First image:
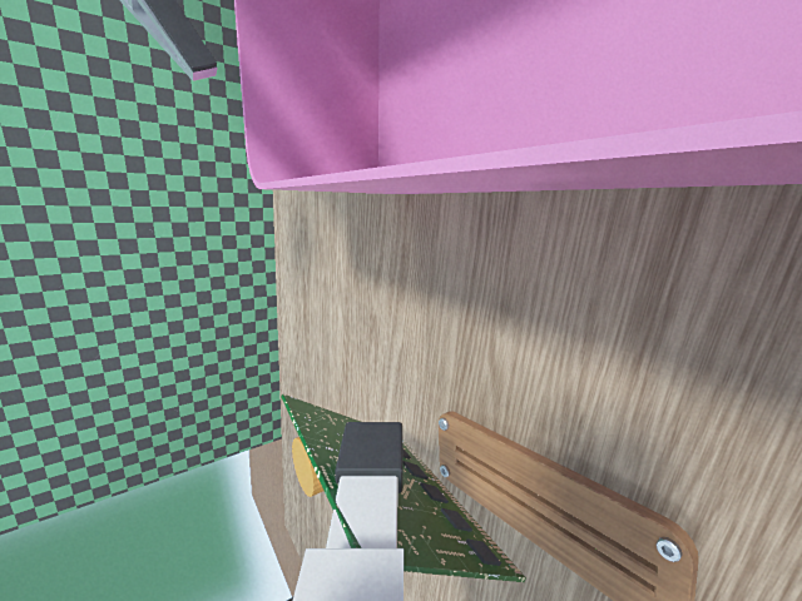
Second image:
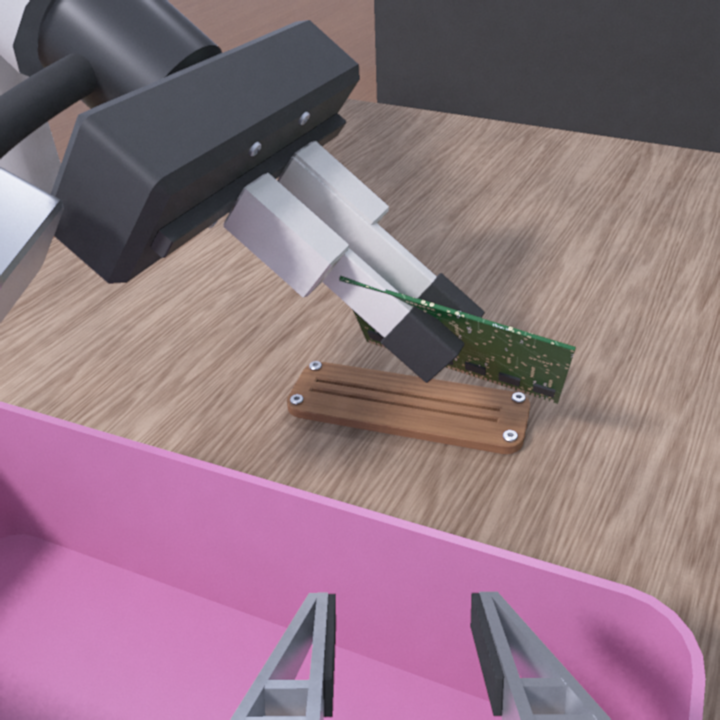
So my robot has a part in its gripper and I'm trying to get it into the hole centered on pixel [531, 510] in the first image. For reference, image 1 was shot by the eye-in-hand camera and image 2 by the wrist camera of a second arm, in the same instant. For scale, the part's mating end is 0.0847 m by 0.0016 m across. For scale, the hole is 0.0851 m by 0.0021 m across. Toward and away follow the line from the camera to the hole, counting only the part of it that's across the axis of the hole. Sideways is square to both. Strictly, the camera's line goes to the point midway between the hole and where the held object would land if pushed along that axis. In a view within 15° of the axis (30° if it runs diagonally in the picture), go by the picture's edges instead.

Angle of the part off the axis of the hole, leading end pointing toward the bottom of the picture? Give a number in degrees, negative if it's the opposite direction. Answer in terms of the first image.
24
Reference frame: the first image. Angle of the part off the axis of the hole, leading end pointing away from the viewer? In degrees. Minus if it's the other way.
25
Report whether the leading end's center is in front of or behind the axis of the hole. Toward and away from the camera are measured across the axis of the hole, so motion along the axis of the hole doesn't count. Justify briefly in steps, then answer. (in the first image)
The first image: leading end at (447, 491), hole at (531, 510)
The second image: leading end at (459, 370), hole at (405, 393)
Let g be the gap along the axis, d the offset away from the first image's camera, and s the offset downward in the first image
s ≈ -21.3 mm
In the first image it looks 23.7 mm out along the axis: 0.76 g + 0.65 d + 0.05 s = 23.7
In the second image it looks 22.9 mm across the axis (right is positive): 0.83 d - 0.56 s = 22.9
Solving: g = 21.3 mm, d = 13.2 mm
=> Behind
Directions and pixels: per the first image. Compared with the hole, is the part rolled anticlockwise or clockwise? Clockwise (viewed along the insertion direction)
Clockwise
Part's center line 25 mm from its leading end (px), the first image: (403, 479)
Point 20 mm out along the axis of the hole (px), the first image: (497, 535)
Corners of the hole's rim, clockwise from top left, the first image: (457, 461), (647, 584), (647, 589), (457, 464)
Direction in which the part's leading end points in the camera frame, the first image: [0.72, 0.45, 0.53]
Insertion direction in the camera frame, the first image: [0.81, -0.13, 0.57]
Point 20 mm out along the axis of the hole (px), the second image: (405, 358)
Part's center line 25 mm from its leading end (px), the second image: (457, 351)
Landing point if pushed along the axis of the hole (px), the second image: (457, 408)
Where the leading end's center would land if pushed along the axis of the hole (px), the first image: (483, 471)
